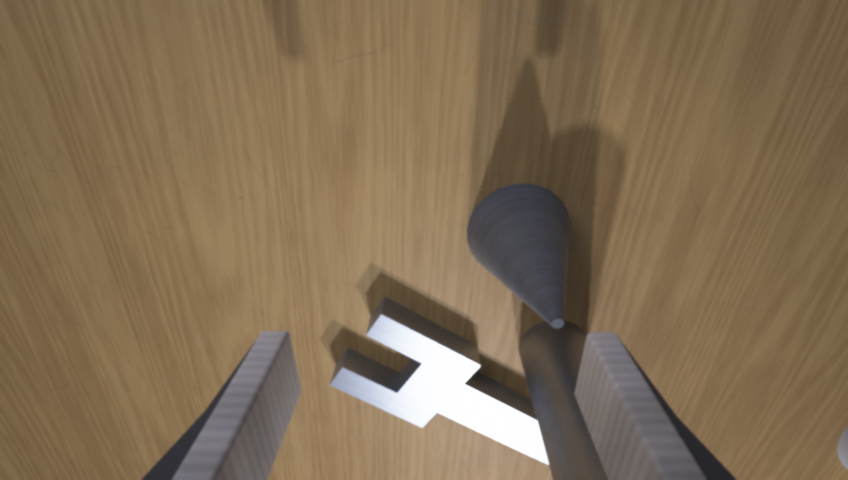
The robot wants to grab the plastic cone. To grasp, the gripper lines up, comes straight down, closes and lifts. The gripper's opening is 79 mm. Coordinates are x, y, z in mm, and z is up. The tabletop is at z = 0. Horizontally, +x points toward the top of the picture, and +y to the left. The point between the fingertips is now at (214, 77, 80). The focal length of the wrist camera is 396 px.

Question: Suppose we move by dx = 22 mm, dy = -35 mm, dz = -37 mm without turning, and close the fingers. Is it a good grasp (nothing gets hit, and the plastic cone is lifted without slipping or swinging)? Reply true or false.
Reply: false
